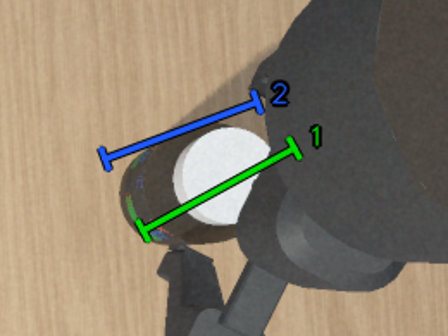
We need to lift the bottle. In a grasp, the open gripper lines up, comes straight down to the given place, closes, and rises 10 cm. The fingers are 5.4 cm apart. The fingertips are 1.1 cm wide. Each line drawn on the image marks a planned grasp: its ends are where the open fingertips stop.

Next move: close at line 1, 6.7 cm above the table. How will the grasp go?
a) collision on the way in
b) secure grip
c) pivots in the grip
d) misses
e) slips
b
